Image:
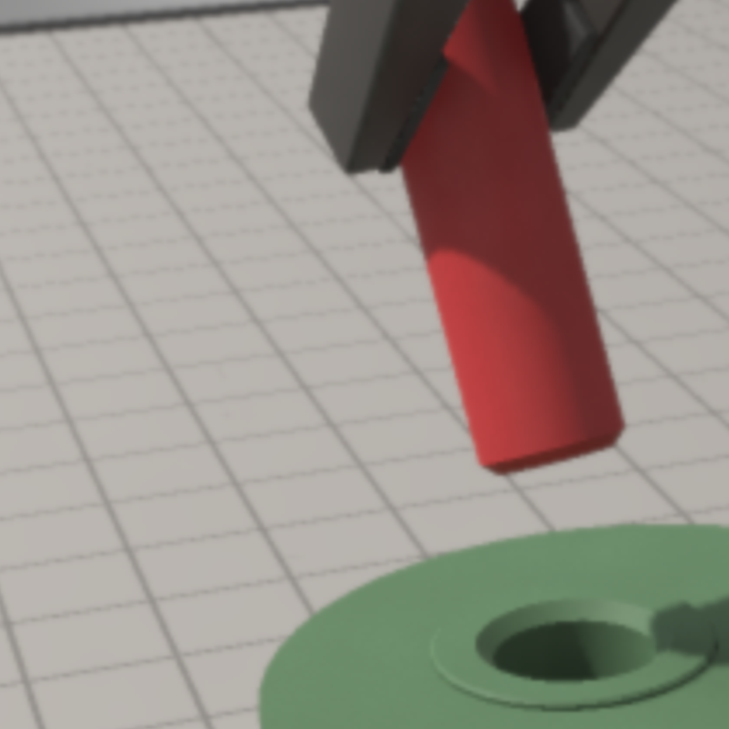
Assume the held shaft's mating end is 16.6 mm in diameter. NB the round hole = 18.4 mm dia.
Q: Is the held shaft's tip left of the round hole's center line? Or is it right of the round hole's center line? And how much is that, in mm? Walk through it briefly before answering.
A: Tip at (556, 460), round hole at (574, 638)
Gap along the axis ≈ 21.7 mm
Pushed straight in, it lands at (565, 641)
Its miss has a component of 8.7 px left
Scale that way ≈ 8.91 px/mm
Offset = 8.7 / 8.91 = 1.0 mm
So: Left, 1.0 mm
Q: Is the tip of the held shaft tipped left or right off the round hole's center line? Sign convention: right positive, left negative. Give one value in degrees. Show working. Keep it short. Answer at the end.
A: Tip at (556, 460)
30 mm back along its center line: (485, 190)
If it were straight, that would be at (543, 191)
The difference has a component of 58.4 px left
At about 9.48 px/mm, that's 58.4 / 9.48 = 6.2 mm
Its top leans asin(6.2 / 30) = 12° that way, so its tip points right
So: 12
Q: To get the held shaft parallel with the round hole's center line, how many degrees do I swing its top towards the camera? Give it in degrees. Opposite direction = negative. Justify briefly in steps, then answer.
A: If it were straight, the held shaft would be seen about 69° from end-on
It's seen about 88° from end-on
Its top leans 88 - 69 = 19° away from the camera, so its tip points towards the camera
So: 19
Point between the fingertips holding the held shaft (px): (440, 124)
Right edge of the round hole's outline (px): (655, 634)
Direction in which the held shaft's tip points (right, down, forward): [0.25, 0.96, 0.12]
